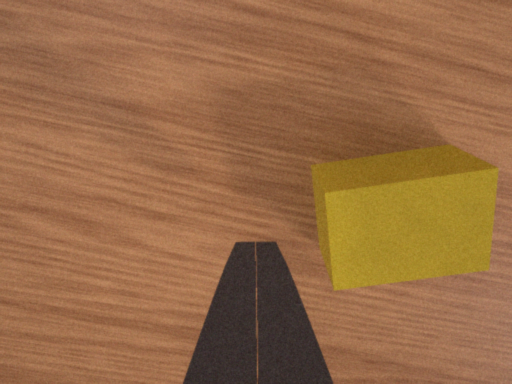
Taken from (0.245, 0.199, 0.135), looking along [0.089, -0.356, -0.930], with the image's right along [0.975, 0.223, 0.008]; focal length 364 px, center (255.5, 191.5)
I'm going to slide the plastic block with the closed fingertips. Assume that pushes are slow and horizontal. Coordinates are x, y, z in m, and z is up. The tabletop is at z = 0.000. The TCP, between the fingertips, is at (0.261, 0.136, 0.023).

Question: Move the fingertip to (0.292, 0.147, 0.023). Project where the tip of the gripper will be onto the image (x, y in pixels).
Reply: (350, 236)

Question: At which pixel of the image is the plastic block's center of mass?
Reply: (394, 214)

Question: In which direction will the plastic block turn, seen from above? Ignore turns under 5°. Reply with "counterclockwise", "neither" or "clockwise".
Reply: neither

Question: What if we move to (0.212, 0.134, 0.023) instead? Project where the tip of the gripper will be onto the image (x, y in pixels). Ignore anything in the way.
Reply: (115, 225)

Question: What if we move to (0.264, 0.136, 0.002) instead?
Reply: (263, 223)

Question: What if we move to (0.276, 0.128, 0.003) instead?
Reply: (287, 247)

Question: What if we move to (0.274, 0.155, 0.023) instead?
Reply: (307, 207)
